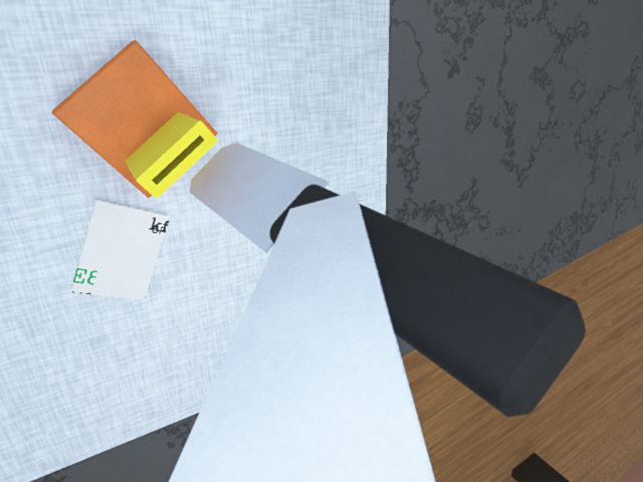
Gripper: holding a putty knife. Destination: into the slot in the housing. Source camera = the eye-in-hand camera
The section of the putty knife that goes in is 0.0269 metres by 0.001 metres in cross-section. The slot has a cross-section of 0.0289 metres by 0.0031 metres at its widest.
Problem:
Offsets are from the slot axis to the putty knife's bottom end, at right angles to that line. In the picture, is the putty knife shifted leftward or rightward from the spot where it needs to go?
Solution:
It's shifted rightward.
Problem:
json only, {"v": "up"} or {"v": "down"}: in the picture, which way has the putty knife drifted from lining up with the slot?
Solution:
{"v": "up"}
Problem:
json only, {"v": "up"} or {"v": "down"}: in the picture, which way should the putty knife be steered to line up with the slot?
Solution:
{"v": "down"}
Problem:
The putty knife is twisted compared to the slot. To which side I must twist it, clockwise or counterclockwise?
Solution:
Clockwise
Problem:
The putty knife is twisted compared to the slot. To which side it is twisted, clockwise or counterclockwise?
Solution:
Counterclockwise
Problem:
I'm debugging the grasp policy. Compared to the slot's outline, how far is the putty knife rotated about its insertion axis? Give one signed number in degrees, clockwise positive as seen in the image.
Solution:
-2°
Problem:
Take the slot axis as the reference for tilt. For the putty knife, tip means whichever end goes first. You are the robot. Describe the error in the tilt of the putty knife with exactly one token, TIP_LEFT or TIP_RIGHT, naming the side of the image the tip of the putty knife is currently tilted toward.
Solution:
TIP_LEFT
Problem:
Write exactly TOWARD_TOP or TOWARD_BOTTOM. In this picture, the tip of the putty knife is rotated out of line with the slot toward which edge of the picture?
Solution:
TOWARD_TOP
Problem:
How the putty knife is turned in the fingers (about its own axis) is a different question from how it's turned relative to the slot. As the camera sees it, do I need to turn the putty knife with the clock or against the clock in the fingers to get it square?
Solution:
with
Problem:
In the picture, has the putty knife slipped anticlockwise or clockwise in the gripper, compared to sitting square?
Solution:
anticlockwise
